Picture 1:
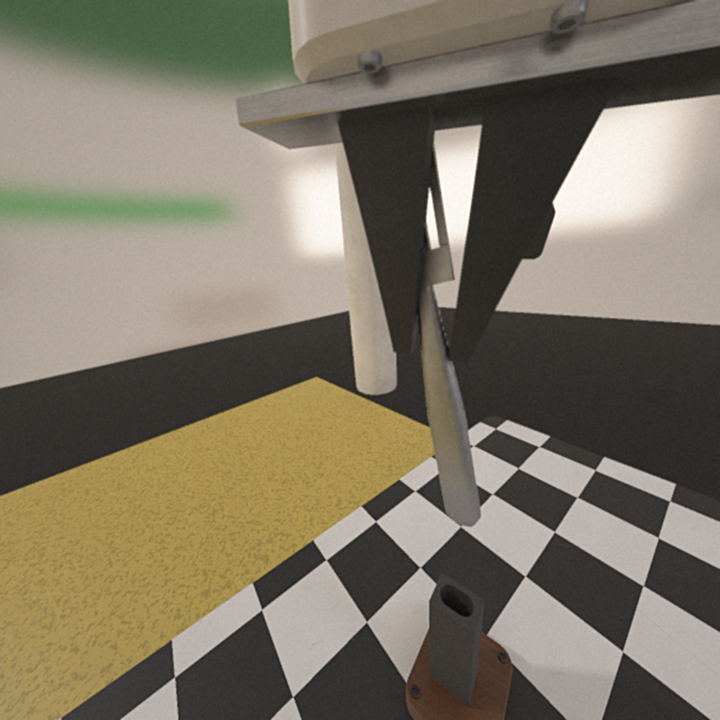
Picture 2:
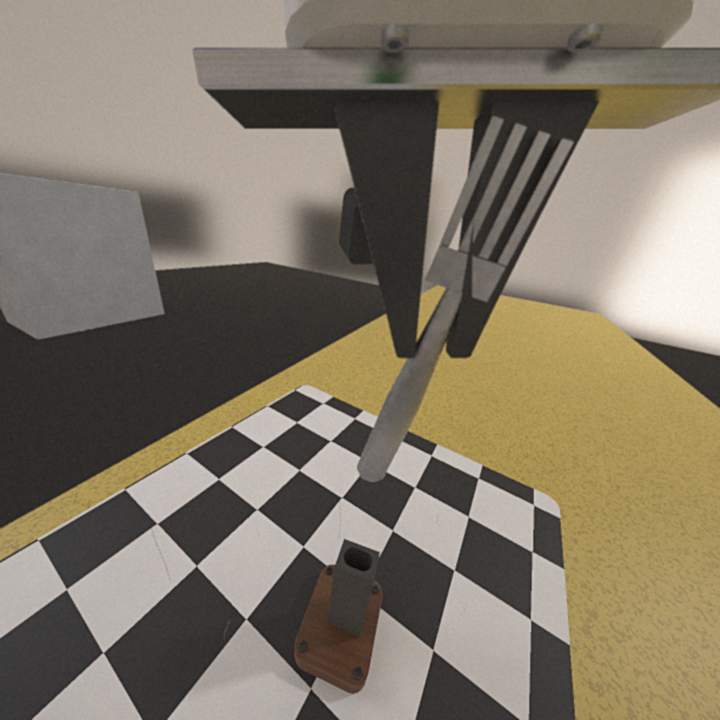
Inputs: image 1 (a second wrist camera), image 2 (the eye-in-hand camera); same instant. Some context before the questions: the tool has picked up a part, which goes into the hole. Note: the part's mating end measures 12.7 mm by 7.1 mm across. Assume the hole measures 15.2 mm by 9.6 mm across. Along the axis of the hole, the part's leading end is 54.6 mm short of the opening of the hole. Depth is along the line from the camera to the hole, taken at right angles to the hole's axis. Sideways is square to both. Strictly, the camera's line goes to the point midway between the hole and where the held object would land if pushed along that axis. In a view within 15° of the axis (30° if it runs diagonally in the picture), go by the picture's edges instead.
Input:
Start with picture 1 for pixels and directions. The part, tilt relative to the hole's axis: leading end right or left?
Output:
Right

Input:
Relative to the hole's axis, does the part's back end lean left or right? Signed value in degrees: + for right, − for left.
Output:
-10.1

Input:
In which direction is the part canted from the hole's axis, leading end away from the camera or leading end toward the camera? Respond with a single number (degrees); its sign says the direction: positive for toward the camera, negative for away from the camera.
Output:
3.9

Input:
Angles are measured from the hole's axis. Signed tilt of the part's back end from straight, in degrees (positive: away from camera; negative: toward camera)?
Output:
+3.9°

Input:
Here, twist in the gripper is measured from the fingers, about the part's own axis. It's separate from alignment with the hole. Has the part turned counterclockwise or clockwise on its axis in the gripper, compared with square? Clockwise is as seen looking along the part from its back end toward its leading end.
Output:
Clockwise

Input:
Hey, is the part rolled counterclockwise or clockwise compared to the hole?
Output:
Counterclockwise

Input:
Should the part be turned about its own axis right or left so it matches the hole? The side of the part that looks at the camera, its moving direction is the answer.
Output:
Left

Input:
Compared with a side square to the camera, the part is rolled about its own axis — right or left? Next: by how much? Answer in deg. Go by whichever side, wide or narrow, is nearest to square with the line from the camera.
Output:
Left, 19.7 degrees

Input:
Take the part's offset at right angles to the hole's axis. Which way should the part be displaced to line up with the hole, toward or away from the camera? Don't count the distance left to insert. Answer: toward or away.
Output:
away

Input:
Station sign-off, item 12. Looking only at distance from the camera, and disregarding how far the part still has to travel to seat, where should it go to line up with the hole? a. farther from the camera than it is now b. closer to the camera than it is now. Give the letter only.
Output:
a
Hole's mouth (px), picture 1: [456, 600]
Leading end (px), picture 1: [464, 521]
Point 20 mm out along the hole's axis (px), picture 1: [458, 570]
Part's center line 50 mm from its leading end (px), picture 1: [442, 397]
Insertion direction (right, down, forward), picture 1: [0.09, 0.94, 0.33]
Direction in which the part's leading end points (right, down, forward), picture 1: [0.22, 0.95, 0.20]
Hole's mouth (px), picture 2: [357, 558]
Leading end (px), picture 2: [367, 476]
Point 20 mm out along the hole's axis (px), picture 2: [362, 535]
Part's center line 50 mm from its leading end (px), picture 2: [409, 389]
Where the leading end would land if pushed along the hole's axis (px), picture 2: [355, 548]
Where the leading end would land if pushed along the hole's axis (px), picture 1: [459, 613]
